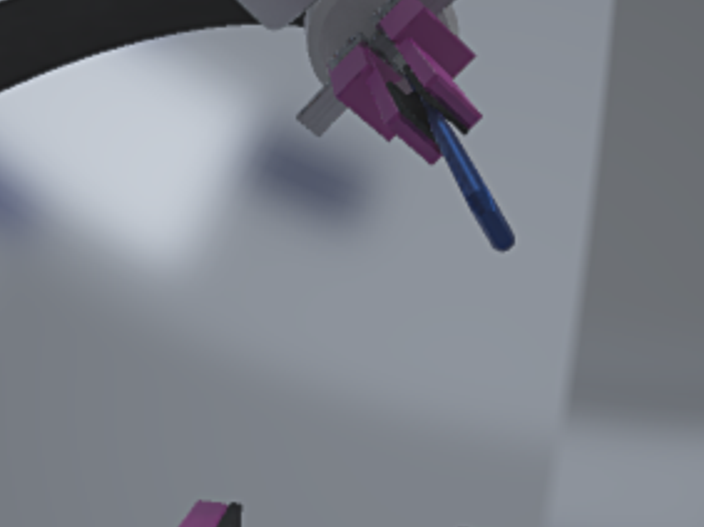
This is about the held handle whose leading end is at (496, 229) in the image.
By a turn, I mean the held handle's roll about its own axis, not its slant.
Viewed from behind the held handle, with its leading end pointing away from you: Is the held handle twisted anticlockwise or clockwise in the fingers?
anticlockwise
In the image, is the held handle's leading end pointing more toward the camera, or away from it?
toward
